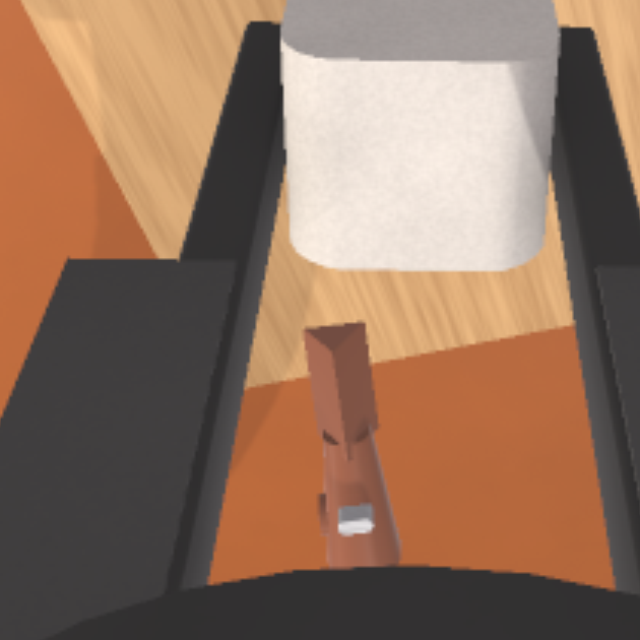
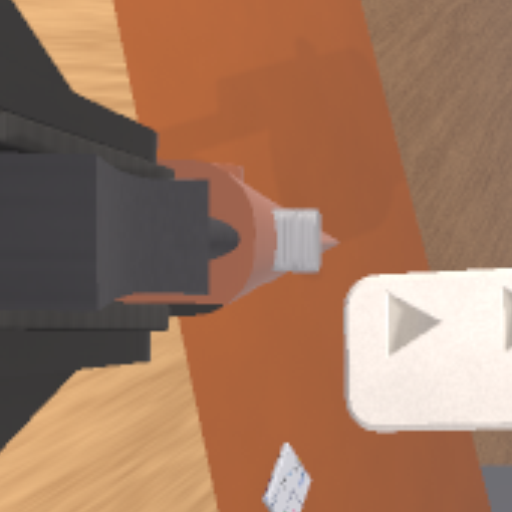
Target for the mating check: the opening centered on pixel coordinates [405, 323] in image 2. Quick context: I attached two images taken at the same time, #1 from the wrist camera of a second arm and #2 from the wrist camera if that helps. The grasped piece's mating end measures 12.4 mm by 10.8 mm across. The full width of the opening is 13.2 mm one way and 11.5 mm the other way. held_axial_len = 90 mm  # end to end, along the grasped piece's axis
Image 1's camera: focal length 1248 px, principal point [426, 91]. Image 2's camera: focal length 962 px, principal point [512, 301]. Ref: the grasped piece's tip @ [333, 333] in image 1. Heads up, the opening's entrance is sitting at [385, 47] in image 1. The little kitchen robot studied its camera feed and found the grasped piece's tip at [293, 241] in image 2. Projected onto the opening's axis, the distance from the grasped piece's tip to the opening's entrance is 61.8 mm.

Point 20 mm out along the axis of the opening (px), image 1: [385, 145]
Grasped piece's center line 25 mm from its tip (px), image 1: [348, 442]
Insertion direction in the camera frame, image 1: [0.02, -0.87, -0.49]
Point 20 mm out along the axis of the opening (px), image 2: [373, 320]
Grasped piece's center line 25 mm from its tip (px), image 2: [246, 240]
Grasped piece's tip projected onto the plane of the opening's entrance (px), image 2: [414, 275]
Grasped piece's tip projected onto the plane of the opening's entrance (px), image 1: [325, 52]
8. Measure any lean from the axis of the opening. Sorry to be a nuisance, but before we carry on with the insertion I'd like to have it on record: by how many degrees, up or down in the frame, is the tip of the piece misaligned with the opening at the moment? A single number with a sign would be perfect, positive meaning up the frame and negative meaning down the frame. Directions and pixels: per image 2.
+4°
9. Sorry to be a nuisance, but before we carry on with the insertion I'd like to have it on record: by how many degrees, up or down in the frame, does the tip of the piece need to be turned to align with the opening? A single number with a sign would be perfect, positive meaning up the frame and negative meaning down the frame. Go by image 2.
-4°
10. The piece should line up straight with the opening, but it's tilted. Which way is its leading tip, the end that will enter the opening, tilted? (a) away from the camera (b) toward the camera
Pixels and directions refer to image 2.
a
